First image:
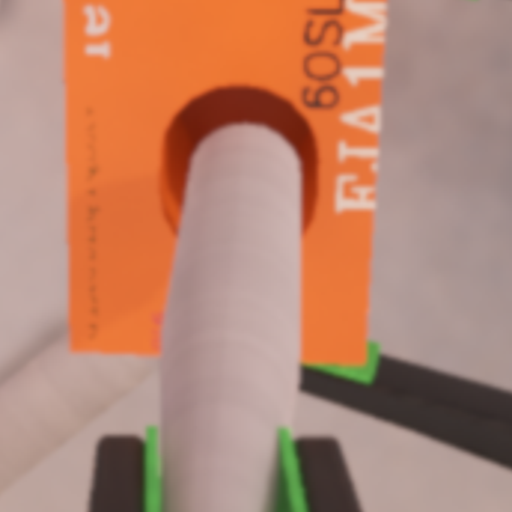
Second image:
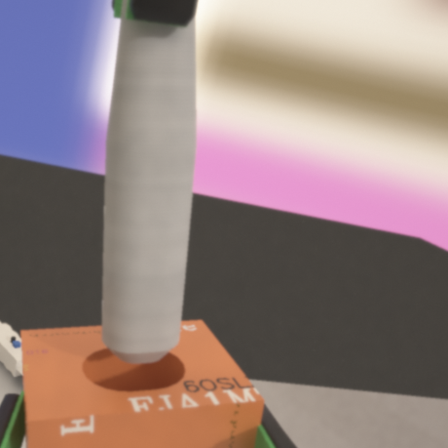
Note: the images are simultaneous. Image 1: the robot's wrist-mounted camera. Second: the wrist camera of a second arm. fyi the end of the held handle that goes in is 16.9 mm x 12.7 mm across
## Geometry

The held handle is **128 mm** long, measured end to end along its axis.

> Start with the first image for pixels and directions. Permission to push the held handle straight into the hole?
Yes. It's lined up and straight, so slide it straight in.
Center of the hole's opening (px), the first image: [238, 177]
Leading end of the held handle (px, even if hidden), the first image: [245, 181]
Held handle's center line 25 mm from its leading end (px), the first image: [237, 267]
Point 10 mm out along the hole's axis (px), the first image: [235, 207]
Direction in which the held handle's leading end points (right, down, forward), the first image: [0.11, -0.37, 0.92]
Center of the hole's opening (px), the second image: [133, 366]
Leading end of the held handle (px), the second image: [139, 354]
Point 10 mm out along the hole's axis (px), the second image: [136, 327]
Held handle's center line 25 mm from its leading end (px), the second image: [145, 245]
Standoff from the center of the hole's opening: 4 mm
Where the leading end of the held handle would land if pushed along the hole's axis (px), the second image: [138, 368]
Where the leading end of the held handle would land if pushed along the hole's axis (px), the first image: [246, 170]
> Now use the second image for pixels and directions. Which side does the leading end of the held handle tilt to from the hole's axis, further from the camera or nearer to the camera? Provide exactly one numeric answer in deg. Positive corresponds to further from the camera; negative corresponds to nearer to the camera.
0.1
